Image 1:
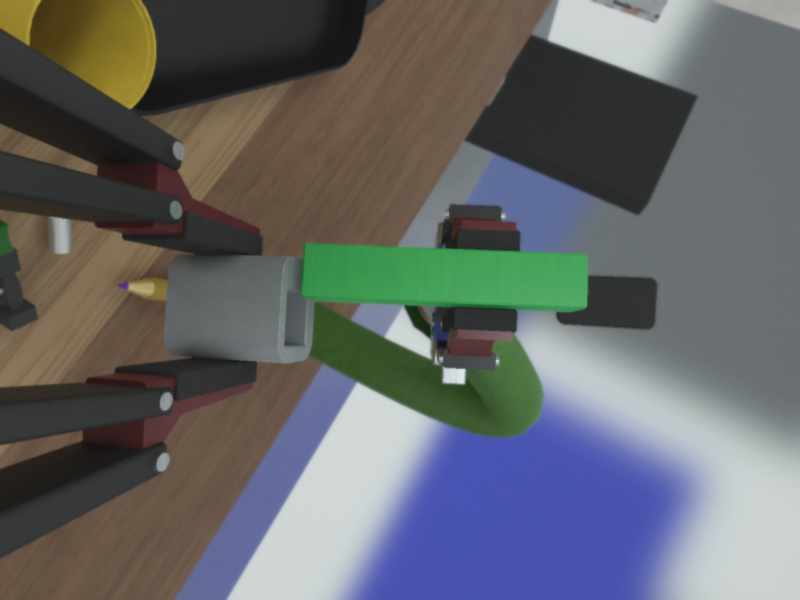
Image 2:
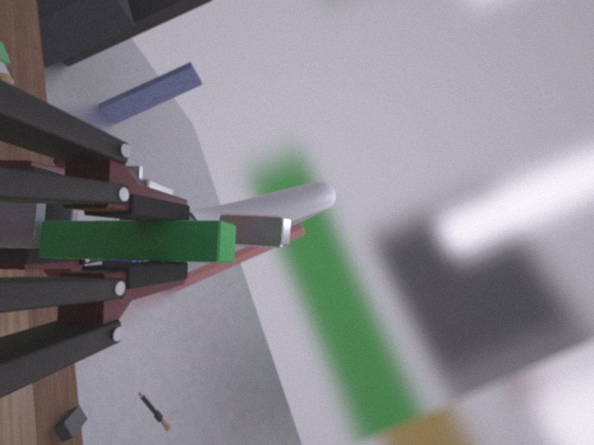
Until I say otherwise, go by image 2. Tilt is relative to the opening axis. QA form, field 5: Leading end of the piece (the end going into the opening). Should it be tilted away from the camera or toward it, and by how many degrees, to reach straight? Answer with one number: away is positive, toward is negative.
-8.4°
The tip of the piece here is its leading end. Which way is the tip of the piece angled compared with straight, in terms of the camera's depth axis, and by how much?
Away from the camera, 8.4°
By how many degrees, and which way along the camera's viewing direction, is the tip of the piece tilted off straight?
8.4° away from the camera
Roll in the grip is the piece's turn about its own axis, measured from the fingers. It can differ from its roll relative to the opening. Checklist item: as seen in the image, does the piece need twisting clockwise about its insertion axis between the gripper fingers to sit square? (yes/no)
No
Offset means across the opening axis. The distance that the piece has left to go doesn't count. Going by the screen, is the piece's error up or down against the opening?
The error is down on the screen.
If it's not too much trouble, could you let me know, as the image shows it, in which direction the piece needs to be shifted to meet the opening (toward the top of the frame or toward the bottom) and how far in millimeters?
Toward the top of the frame, 15.5 mm
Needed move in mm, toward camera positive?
-4.4 mm
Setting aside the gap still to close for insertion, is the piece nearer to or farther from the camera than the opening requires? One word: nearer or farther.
nearer
